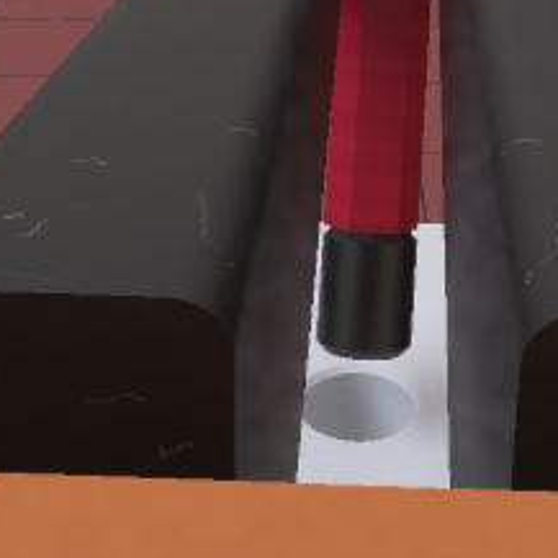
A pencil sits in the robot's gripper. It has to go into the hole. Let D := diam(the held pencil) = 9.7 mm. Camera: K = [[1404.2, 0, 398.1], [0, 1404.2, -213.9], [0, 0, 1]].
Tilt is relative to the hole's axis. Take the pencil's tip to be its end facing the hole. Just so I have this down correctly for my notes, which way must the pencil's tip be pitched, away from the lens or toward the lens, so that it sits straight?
Away

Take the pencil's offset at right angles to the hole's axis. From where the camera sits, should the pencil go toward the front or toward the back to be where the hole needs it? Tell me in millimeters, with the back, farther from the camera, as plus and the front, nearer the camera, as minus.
+3.8 mm
